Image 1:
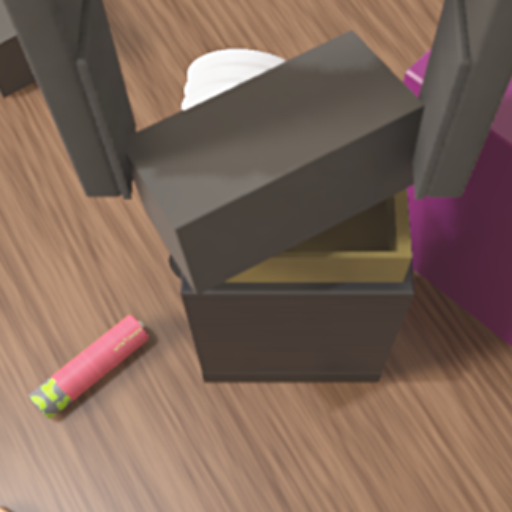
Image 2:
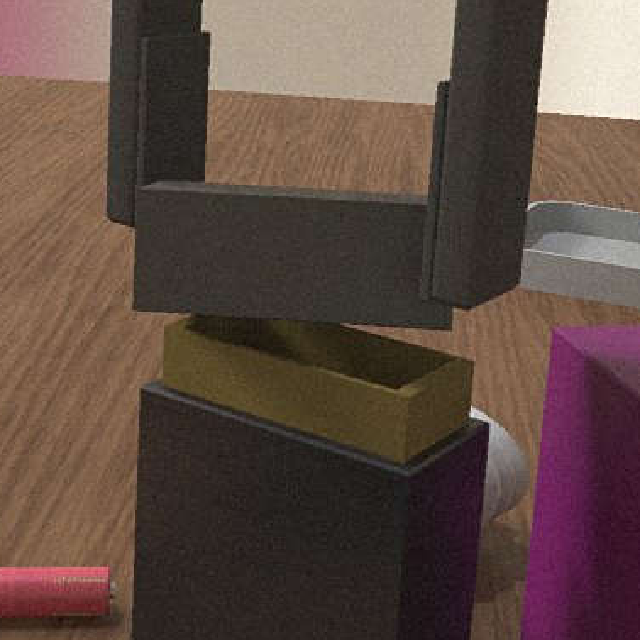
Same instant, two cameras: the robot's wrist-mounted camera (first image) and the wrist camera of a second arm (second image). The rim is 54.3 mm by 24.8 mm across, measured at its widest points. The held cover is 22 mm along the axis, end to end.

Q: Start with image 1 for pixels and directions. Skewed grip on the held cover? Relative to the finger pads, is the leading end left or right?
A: Right

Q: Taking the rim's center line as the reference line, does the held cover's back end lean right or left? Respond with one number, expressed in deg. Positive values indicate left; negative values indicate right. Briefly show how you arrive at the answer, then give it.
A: Leading end at (278, 199)
20 mm back along its center line: (270, 132)
If it were straight, that would be at (279, 141)
The difference has a component of 9.7 px left
At about 4.74 px/mm, that's 9.7 / 4.74 = 2.0 mm
Its back end leans asin(2.0 / 20) = 6° that way, so its leading end points right
So: 6

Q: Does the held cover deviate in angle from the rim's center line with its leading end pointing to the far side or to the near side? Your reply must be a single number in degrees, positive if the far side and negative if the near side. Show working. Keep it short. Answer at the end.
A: Leading end at (278, 199)
20 mm back along its center line: (270, 132)
If it were straight, that would be at (279, 141)
The difference has a component of 10.4 px to the far side
At about 3.98 px/mm, that's 10.4 / 3.98 = 2.6 mm
Its back end leans asin(2.6 / 20) = 7° that way, so its leading end points to the near side
So: -7

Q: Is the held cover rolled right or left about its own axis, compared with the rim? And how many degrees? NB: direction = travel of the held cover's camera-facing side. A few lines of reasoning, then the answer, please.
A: Across its leading end, its midline runs from (170, 253) to (382, 147)
Matched to the rim, that would run from (159, 207) to (401, 191)
So it's rolled about 29° right
So: Right, 29 deg

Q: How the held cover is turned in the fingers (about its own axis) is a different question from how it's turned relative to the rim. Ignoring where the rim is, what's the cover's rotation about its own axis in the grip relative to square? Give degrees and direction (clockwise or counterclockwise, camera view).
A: 29° counterclockwise

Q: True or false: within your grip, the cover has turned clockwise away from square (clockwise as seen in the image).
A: False
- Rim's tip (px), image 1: (298, 212)
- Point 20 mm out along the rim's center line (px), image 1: (301, 158)
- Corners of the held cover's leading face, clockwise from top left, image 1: (146, 214), (351, 113), (415, 185), (197, 296)
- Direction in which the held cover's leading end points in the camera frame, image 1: [0.10, 0.41, 0.91]
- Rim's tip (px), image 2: (316, 342)
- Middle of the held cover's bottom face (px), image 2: (296, 309)
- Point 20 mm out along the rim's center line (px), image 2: (323, 241)
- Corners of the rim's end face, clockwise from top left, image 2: (164, 325), (240, 297), (475, 360), (408, 397)
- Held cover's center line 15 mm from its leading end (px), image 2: (300, 231)
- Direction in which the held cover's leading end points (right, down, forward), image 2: [-0.05, 1.00, 0.06]
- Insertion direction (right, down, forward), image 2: [-0.06, 0.97, 0.23]
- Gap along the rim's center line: 5.5 mm
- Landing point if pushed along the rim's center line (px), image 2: (295, 337)
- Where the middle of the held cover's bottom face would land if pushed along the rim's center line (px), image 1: (278, 213)
